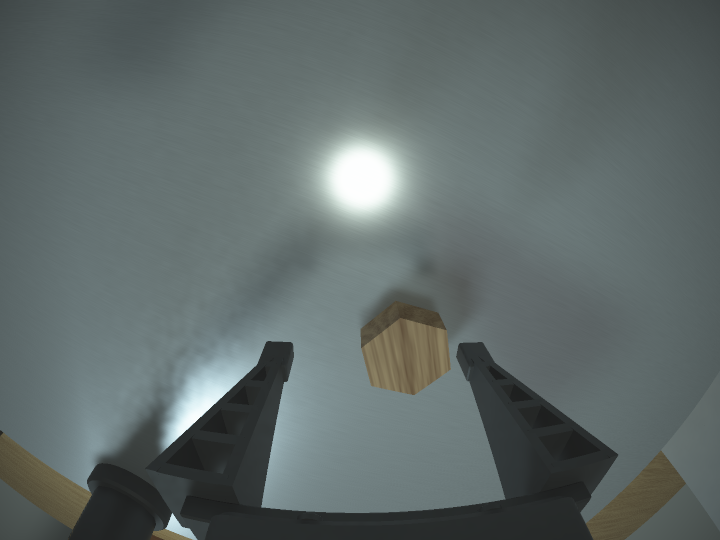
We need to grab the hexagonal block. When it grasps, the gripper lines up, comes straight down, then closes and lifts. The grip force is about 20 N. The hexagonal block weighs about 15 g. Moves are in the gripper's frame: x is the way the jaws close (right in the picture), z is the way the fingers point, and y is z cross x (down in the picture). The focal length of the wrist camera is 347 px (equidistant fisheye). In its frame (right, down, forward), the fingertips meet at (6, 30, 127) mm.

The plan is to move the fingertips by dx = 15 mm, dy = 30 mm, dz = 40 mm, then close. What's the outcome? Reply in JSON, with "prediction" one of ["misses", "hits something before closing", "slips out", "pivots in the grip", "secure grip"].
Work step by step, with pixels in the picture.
Open fingertips: (337, 356) and (455, 355)
Their height above the table: 5 mm
Way in: clear.
The fingers overlap it by 13 mm from their tips.
Width at the pads: 41 mm
Once gripped, the pads press on it about 5° from head-on.
Weight: about 15 g
Center of mass: (405, 349), 7 mm horizontally from the middle of where it's gripped
The pads can hold that.
Answer: {"prediction": "secure grip"}

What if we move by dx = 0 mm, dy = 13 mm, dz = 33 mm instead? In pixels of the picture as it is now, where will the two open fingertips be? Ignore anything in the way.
(305, 334) and (435, 335)

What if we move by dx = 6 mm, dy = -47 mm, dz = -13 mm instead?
(300, 235) and (508, 241)
